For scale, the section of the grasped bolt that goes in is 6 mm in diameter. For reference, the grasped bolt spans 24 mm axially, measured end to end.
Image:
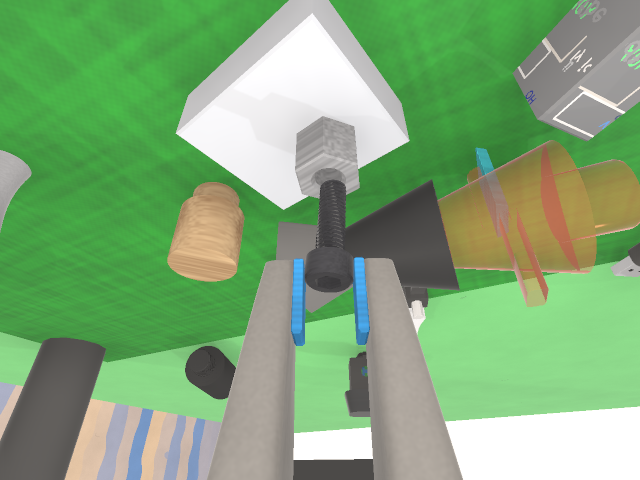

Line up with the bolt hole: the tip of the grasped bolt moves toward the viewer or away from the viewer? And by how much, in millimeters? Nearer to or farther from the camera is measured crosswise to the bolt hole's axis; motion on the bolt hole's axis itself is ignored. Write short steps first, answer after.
Tip at (333, 188), bolt hole at (328, 180)
Gap along the axis ≈ 2.2 mm
Pushed straight in, it lands at (333, 180)
Its miss has a component of 0.4 px away from the viewer
Scale that way ≈ 3.06 px/mm
Offset = 0.4 / 3.06 = 0.1 mm
So: 0.1 mm toward
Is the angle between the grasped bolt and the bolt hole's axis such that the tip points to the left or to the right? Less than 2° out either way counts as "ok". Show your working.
Tip at (333, 188)
20 mm back along its center line: (329, 264)
If it were straight, that would be at (336, 265)
The difference has a component of 6.6 px to the left
At about 5.19 px/mm, that's 6.6 / 5.19 = 1.3 mm
Its back end leans asin(1.3 / 20) = 4° that way, so its tip points to the right
So: right
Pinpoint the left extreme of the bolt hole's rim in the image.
(314, 181)
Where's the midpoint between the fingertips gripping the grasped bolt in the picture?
(328, 266)
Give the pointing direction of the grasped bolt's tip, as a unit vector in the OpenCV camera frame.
[0.06, -0.82, 0.57]
